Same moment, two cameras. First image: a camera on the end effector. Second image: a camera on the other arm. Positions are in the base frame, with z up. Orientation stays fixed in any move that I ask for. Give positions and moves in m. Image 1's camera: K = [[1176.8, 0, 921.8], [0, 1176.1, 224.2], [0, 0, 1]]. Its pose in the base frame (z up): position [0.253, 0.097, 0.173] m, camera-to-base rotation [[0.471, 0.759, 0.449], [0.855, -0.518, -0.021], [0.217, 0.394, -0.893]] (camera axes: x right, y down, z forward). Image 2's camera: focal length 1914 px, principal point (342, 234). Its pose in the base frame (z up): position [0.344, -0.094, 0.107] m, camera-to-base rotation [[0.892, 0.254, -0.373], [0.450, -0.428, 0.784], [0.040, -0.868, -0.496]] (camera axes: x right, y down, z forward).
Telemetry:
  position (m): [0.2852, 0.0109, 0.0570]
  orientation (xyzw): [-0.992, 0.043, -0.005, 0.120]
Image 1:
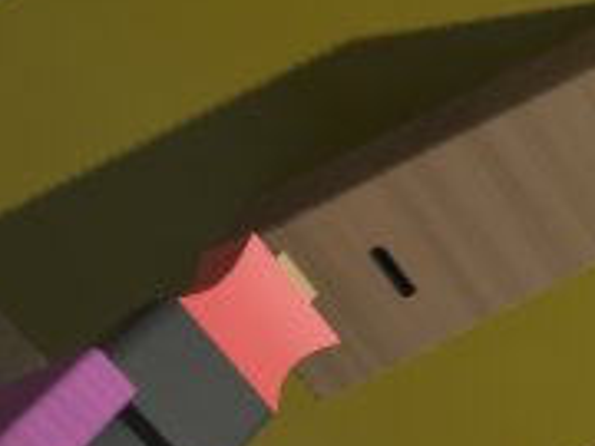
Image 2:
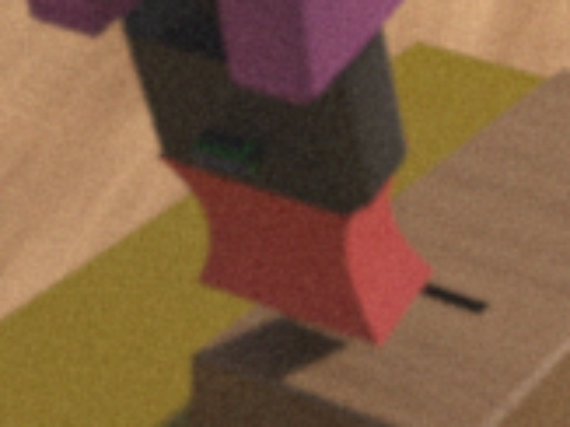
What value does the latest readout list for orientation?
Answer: [-0.992, 0.043, -0.005, 0.120]
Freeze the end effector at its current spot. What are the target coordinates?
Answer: [0.2852, 0.0109, 0.0570]
